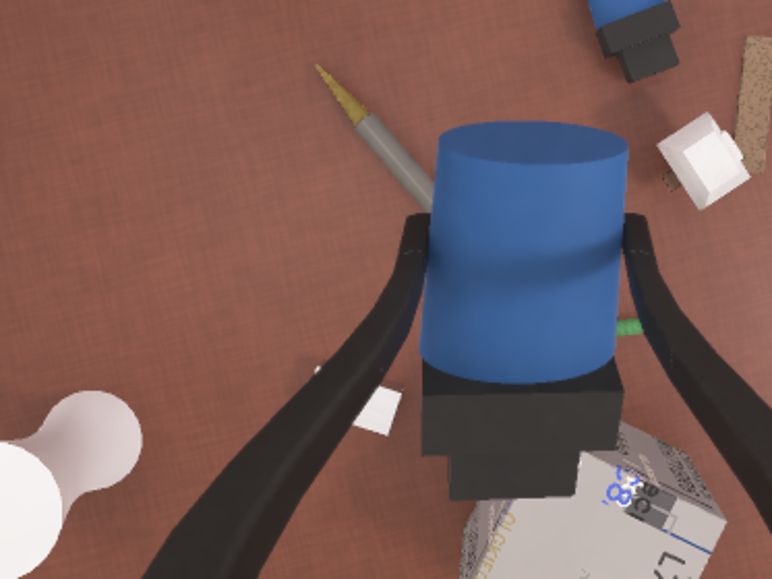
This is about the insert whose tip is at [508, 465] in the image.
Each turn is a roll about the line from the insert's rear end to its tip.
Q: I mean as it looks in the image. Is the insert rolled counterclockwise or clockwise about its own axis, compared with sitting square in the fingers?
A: counterclockwise
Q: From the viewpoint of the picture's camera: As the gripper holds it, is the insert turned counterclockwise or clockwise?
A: counterclockwise
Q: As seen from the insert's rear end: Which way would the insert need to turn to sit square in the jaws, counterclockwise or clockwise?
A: clockwise
